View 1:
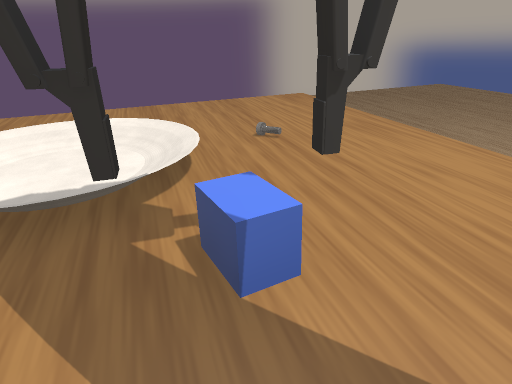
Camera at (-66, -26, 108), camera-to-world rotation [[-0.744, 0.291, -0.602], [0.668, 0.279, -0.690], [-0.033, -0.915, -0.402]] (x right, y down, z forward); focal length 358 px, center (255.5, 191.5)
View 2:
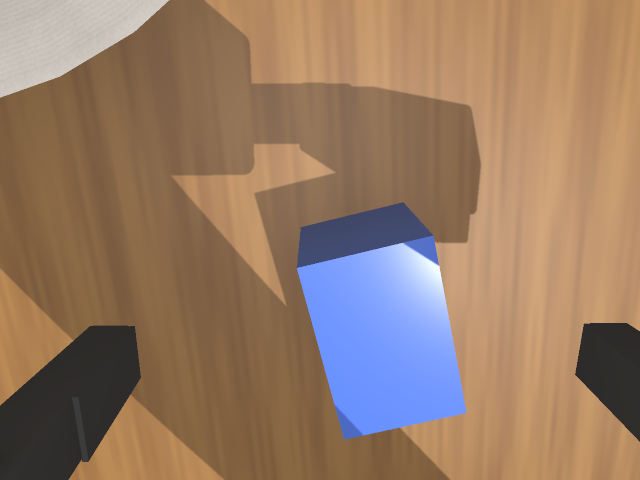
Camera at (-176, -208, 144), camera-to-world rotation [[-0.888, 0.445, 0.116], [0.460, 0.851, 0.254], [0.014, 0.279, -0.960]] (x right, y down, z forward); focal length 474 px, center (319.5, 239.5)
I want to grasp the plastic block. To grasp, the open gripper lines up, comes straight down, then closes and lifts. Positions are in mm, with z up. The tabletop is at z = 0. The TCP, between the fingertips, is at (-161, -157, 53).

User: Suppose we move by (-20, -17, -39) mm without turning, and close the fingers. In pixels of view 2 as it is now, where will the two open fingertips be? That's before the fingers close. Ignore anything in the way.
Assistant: (213, 203) and (552, 203)

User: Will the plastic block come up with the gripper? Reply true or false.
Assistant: false

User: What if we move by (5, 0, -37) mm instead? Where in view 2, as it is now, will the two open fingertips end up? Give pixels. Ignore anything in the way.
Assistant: (168, 294) and (493, 292)

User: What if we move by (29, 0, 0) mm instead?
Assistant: (28, 406) and (456, 402)

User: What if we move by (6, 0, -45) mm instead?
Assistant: (172, 286) and (480, 284)

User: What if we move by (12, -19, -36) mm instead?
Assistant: (109, 250) and (449, 249)

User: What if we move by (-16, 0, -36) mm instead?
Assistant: (230, 264) and (564, 263)

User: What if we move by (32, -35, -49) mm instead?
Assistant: (43, 222) and (356, 221)
